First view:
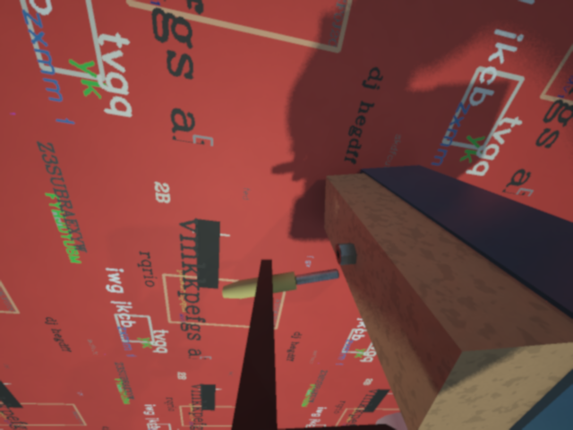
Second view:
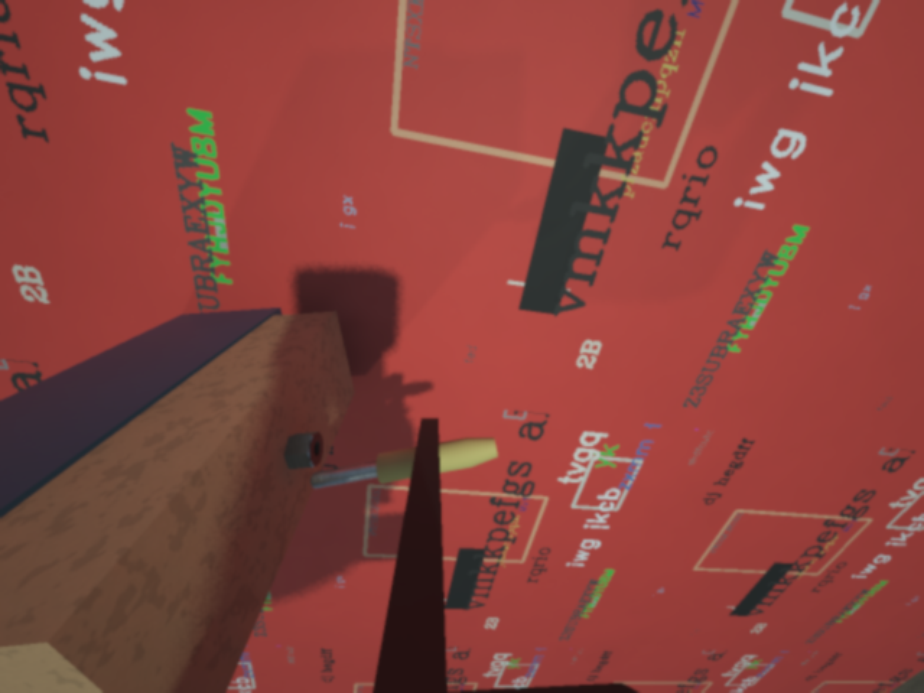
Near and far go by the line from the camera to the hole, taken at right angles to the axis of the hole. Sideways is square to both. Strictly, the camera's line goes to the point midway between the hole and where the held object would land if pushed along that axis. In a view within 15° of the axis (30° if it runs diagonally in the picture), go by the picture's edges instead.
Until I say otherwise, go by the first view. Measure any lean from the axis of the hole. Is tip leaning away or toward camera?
toward

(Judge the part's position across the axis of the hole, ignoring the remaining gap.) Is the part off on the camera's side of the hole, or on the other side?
the camera's side

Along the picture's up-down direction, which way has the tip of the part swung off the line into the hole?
Upward

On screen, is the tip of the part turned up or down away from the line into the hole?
up

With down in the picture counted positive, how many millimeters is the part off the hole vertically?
8.0 mm

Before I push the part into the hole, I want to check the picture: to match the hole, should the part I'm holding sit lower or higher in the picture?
higher

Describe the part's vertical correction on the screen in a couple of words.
Move it up
